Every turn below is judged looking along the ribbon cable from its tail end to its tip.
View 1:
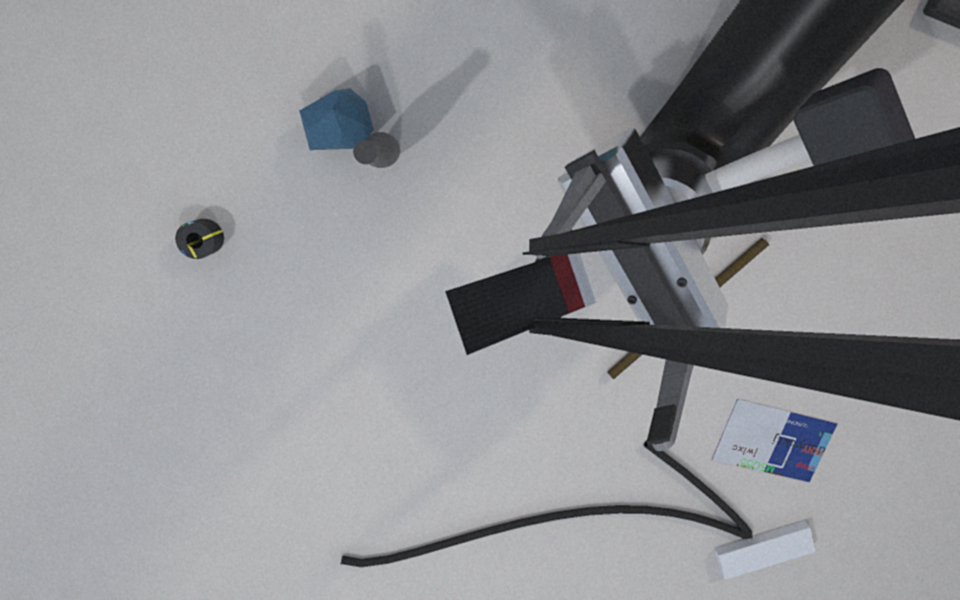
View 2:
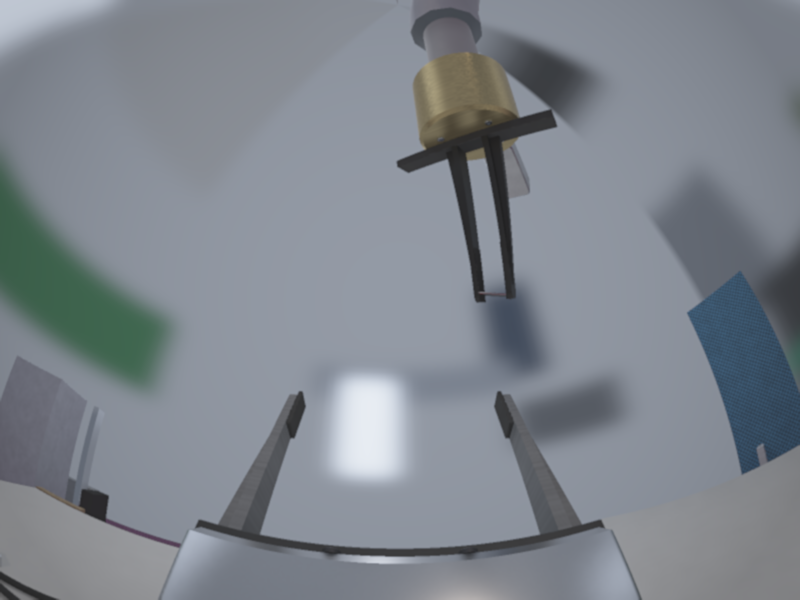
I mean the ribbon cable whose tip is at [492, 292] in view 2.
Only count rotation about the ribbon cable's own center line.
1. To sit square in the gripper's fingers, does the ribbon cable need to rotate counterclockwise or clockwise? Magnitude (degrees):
clockwise, 9°
